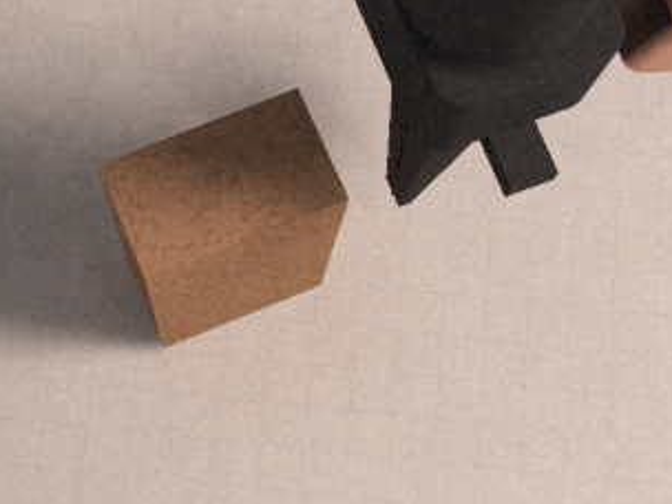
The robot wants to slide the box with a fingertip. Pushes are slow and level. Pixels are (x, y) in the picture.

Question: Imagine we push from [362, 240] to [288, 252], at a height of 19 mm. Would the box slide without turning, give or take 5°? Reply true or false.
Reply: true

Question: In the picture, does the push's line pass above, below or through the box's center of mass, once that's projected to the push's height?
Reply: Through it

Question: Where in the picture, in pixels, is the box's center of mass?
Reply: [223, 232]

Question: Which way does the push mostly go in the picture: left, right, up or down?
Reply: left
